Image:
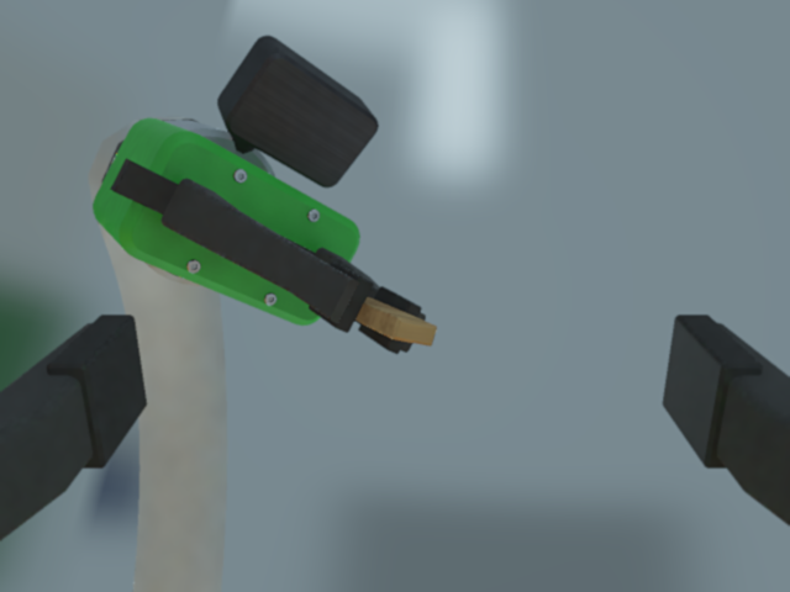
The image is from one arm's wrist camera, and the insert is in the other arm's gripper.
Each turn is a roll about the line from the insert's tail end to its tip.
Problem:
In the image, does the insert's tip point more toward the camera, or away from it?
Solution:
Toward

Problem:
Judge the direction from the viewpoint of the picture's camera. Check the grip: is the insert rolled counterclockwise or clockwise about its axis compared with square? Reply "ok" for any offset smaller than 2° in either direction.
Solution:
Counterclockwise
